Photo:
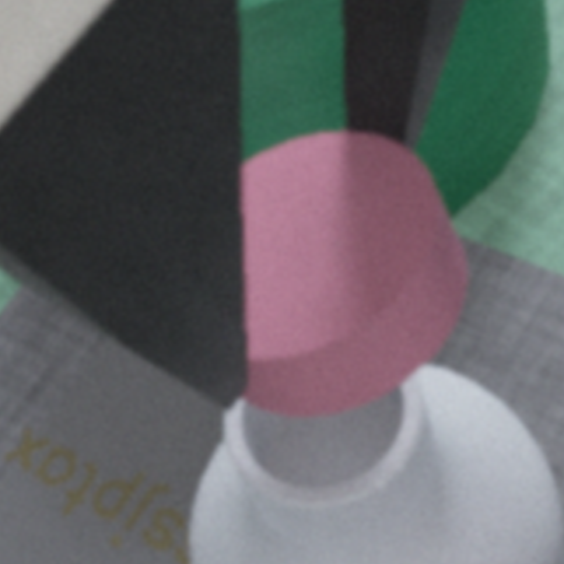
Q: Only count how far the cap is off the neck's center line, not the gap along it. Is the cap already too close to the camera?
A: No
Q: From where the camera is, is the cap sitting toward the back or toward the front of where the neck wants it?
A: back
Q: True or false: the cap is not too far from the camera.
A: False
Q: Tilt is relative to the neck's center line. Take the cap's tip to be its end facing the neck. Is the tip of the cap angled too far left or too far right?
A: Too far right
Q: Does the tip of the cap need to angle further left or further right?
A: Further left
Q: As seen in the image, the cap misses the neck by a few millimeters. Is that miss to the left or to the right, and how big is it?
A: To the right, 6.7 mm
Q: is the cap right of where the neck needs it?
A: yes
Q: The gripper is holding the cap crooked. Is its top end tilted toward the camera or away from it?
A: away
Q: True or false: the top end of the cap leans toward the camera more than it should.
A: False
